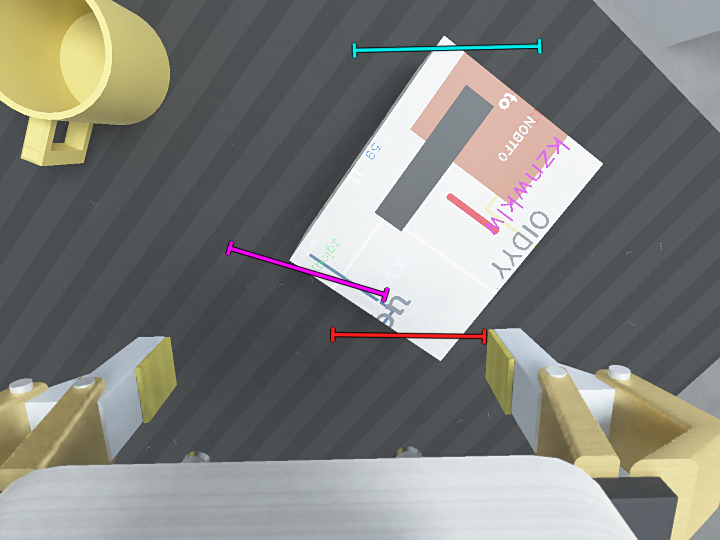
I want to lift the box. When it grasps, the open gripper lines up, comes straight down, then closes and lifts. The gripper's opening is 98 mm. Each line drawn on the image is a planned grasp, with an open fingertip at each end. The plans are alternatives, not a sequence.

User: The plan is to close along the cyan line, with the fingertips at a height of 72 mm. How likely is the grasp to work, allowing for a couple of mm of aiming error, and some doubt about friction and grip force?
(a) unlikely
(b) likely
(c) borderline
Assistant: a

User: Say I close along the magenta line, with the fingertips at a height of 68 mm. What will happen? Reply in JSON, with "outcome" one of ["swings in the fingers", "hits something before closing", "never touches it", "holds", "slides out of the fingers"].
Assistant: {"outcome": "hits something before closing"}
